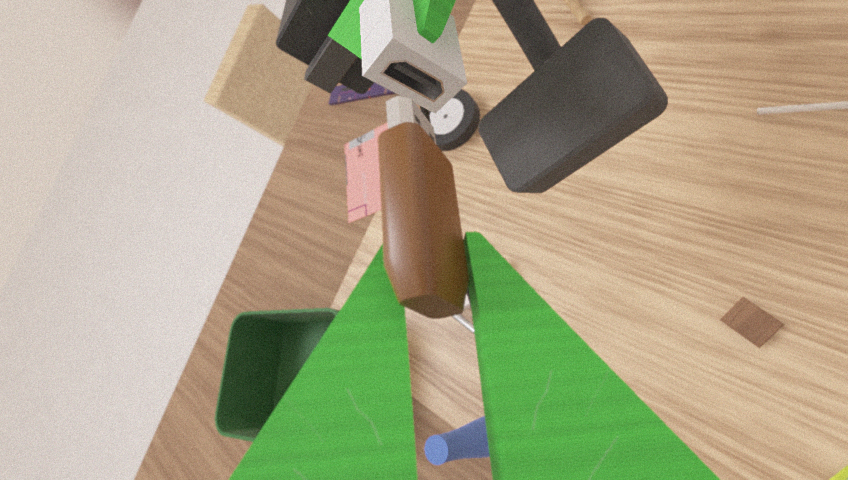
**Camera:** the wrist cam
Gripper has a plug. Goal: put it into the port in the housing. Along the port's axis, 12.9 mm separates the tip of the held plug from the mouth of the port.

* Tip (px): (413, 117)
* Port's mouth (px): (416, 79)
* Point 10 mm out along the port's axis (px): (420, 113)
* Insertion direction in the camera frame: [-0.10, -0.88, 0.46]
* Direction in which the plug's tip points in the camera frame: [-0.09, -0.89, 0.44]
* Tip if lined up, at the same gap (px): (421, 123)
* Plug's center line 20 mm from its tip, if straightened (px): (422, 198)
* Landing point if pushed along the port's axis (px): (408, 73)
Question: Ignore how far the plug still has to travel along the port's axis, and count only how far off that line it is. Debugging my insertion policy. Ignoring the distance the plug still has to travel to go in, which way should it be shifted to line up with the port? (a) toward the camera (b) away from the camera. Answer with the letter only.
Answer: b
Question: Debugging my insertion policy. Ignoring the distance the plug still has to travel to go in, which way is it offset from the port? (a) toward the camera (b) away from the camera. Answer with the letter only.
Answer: a
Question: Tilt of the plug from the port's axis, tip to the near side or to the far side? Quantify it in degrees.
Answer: 1° to the near side
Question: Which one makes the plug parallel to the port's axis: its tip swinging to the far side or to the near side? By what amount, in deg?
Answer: 1° to the far side
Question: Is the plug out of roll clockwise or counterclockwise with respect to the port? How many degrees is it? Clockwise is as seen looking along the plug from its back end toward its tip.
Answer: 23° clockwise
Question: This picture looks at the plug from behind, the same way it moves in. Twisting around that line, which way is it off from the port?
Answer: Clockwise.
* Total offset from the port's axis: 2.6 mm
